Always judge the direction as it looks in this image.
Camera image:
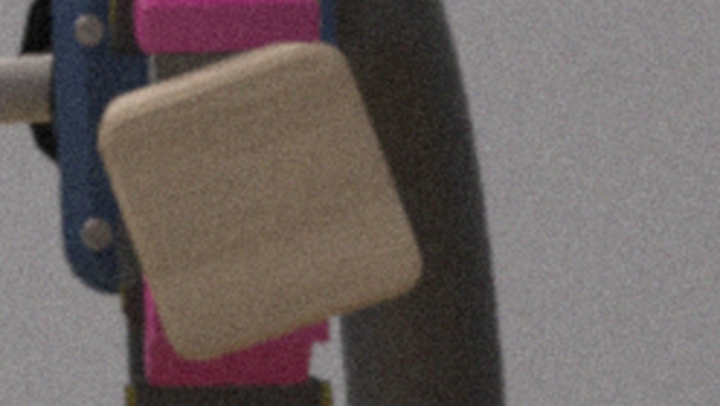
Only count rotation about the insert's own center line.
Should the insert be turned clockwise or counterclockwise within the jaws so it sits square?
Clockwise
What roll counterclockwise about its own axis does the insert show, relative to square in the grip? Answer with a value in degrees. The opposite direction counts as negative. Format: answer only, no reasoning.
18
